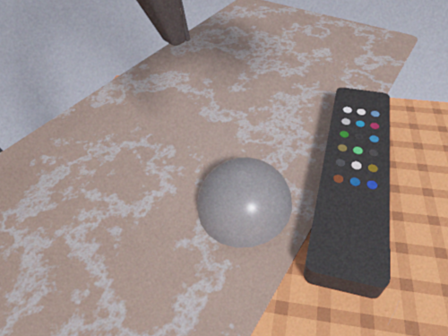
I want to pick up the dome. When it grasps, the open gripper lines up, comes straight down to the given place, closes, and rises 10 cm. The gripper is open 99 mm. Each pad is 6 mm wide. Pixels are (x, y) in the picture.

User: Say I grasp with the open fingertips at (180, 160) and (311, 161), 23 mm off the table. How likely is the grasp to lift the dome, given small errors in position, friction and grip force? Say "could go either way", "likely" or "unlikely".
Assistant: unlikely
